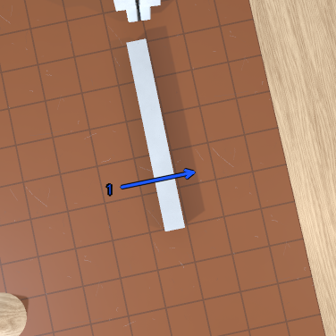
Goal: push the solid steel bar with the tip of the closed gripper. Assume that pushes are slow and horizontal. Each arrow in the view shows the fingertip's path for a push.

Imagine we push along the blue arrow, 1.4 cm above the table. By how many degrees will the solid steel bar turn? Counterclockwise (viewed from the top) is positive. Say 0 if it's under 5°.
28
